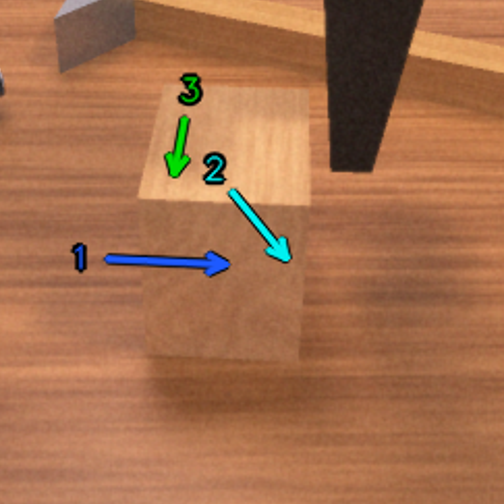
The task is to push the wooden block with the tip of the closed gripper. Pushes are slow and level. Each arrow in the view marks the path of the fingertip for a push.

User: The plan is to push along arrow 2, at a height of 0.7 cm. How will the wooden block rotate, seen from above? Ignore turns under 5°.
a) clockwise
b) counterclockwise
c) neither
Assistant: a
